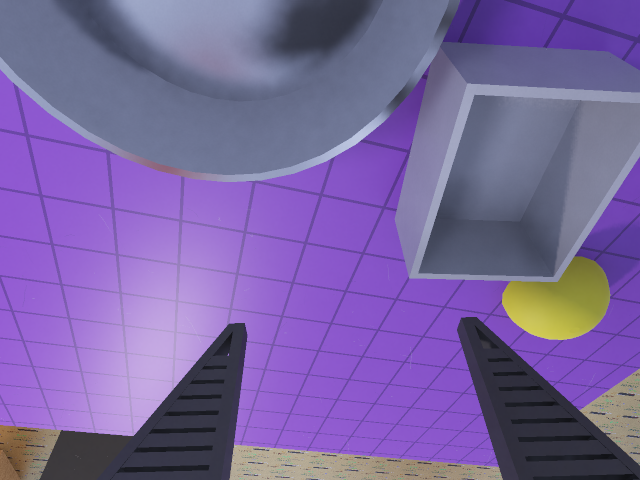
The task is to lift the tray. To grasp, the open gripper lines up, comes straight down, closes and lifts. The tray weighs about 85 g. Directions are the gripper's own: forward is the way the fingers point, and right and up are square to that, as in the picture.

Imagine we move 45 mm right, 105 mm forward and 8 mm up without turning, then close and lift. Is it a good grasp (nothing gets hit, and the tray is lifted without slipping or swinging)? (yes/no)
yes

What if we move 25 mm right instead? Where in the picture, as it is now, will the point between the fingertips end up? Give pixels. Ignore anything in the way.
(433, 324)

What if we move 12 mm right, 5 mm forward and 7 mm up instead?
(389, 298)

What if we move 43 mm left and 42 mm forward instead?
(233, 239)

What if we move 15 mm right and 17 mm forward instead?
(391, 283)

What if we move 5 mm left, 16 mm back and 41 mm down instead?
(337, 434)

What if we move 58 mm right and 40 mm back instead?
(608, 457)

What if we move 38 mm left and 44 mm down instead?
(247, 398)

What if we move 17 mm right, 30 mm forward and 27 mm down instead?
(386, 304)
